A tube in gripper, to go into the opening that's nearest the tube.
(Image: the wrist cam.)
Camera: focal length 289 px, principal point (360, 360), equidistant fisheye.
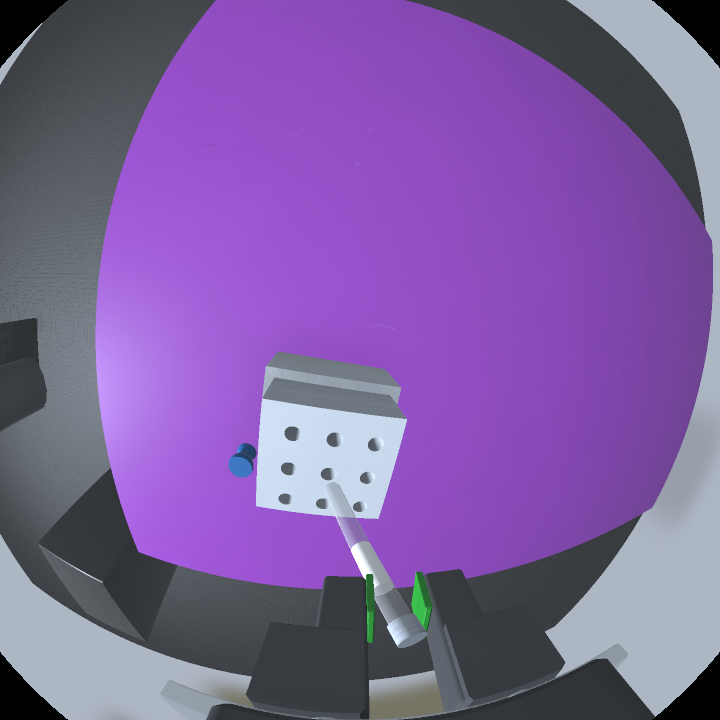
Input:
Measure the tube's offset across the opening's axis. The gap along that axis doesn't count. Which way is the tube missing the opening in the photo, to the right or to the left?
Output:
It's missing it to the right.
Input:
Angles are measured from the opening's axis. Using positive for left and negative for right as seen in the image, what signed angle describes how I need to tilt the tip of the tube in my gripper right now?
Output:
-12°
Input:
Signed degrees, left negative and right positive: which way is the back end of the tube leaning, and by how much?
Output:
+12°
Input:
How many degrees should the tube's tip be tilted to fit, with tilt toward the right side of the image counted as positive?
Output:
12°
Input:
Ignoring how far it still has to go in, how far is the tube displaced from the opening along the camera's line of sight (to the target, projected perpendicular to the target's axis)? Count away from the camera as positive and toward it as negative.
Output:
-7.8 mm
